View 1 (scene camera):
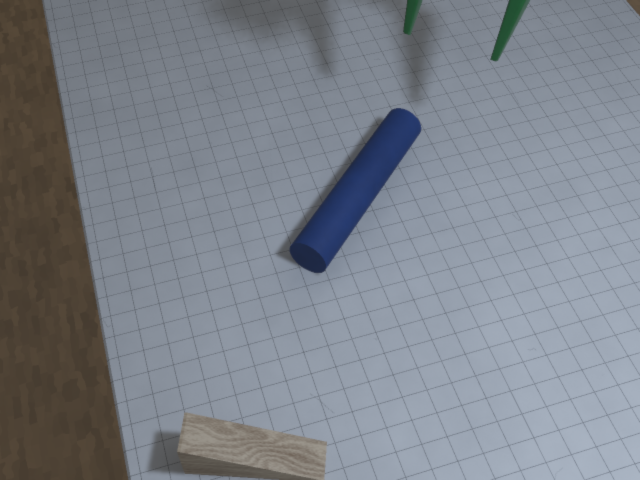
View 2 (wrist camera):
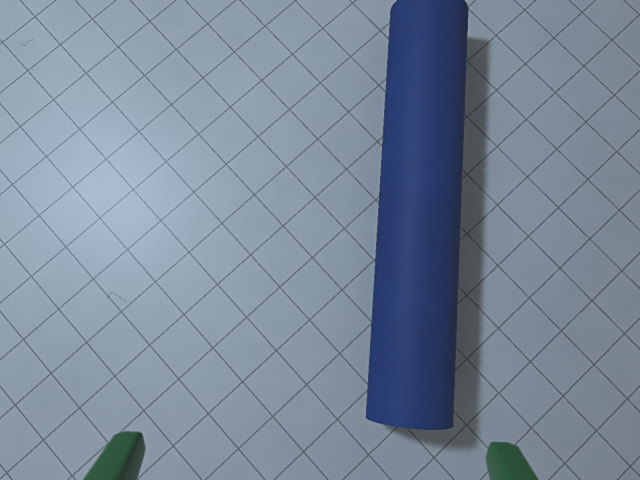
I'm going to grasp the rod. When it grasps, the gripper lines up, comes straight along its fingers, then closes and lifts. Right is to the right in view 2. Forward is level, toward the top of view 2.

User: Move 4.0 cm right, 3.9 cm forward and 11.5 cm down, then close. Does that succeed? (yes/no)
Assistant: yes

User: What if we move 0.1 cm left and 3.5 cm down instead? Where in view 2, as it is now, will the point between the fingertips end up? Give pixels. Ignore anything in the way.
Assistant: (312, 416)

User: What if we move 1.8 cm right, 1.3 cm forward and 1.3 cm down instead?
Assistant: (396, 372)
